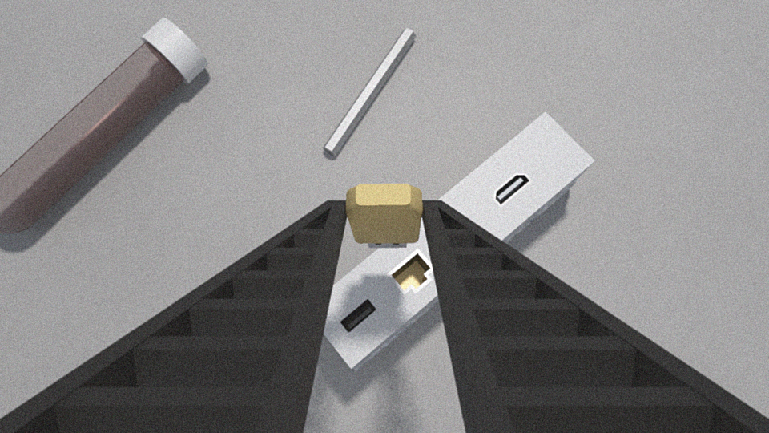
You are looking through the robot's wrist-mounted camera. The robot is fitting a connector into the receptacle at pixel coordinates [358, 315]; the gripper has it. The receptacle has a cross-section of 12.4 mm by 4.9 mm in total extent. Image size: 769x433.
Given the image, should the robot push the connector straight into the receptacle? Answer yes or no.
No. Turn the connector 40° counterclockwise, as seen from its top. Move the connector 1.04 cm left and 2.08 cm down in the image. Then slide it straight in.
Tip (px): (387, 241)
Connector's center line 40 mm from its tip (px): (383, 200)
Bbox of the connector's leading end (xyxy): [368, 234, 407, 248]
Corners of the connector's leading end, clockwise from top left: (368, 234), (406, 234), (407, 248), (368, 248)
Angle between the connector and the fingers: 34°
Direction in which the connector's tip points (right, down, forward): [0.03, 0.29, 0.96]
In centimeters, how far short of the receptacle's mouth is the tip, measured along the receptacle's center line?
Hard to tell from nearly end-on: probably 0.90 to 2.90 cm. A look from the side would settle it.
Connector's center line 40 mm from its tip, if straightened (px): (385, 204)
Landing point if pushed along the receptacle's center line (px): (388, 255)
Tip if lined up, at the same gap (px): (353, 308)
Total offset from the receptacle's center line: 2.33 cm
